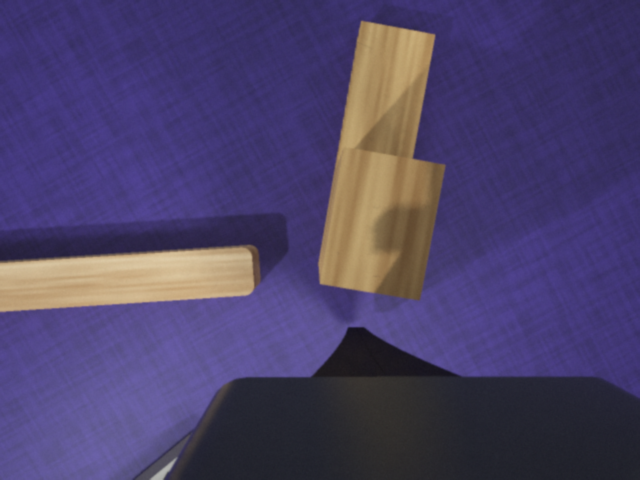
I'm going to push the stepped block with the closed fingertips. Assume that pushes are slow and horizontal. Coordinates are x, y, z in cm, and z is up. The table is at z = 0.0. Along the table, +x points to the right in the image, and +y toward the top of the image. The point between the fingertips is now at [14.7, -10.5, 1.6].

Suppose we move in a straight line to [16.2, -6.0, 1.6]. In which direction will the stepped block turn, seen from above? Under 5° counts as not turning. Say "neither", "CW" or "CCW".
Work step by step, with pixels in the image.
The push goes from [355, 337] to [386, 242].
In the image, it goes mostly up.
The center of mass is at [372, 190].
The push's line passes right of the center of mass.
Pushing up, right of the center of mass, turns it counterclockwise.
Answer: CCW
